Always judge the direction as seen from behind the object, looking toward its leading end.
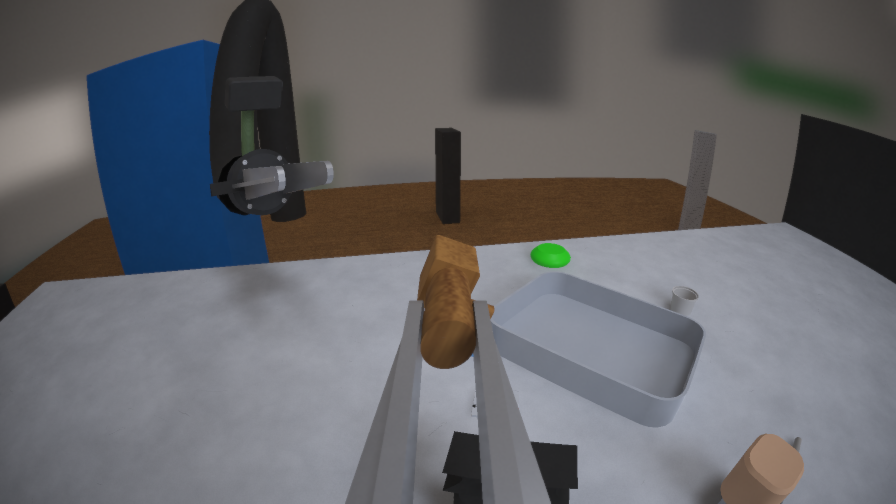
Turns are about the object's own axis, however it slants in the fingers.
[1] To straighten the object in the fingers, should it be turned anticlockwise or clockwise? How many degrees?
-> Anticlockwise, 21 degrees

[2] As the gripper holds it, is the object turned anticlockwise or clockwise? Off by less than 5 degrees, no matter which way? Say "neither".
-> Clockwise
